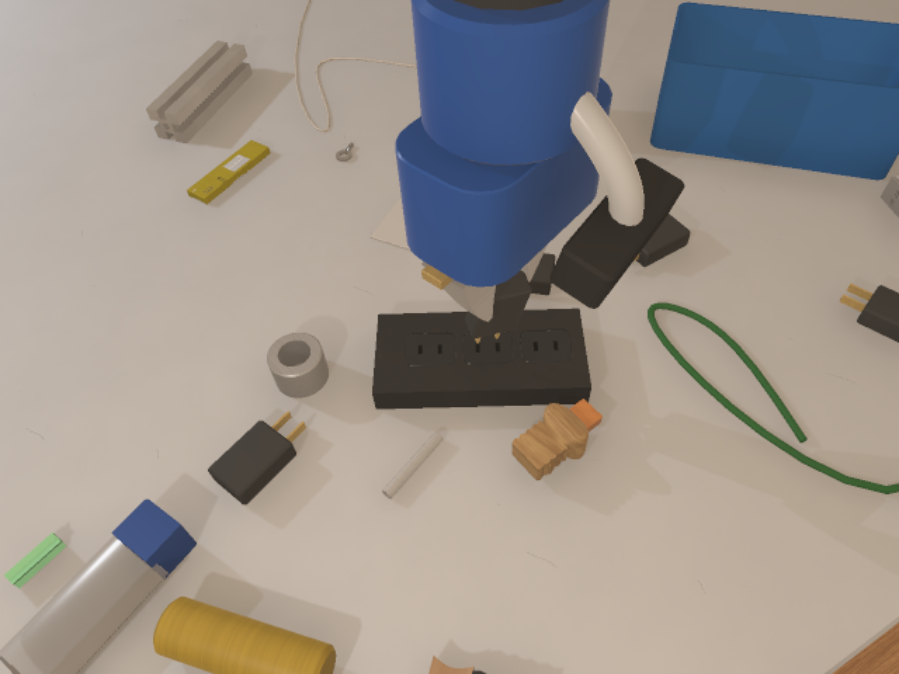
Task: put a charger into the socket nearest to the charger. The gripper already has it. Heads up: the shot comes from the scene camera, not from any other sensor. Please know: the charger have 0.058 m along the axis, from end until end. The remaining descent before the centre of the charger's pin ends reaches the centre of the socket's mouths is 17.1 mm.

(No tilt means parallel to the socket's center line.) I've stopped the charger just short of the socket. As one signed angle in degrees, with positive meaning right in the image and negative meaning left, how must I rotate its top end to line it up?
-11°
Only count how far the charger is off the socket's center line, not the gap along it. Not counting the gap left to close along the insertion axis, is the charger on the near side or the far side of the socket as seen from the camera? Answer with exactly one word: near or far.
near
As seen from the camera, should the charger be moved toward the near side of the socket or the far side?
far
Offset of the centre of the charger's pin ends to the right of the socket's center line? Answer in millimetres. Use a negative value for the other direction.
-1.4
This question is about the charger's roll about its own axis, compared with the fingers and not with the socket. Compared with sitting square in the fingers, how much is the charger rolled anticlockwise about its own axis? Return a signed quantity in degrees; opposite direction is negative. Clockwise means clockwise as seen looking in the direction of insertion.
-30
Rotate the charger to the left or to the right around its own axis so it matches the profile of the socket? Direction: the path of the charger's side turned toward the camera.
Left
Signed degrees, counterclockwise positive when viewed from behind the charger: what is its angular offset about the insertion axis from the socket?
+19
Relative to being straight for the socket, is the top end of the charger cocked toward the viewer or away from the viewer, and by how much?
Toward the viewer, 8°
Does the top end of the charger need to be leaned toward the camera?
No
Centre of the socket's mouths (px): [487, 347]
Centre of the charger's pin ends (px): [485, 336]
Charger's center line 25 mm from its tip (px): [493, 315]
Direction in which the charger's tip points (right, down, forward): [-0.14, 0.50, 0.85]
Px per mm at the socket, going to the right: 1.6
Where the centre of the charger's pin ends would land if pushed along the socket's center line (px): [485, 353]
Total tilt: 13°
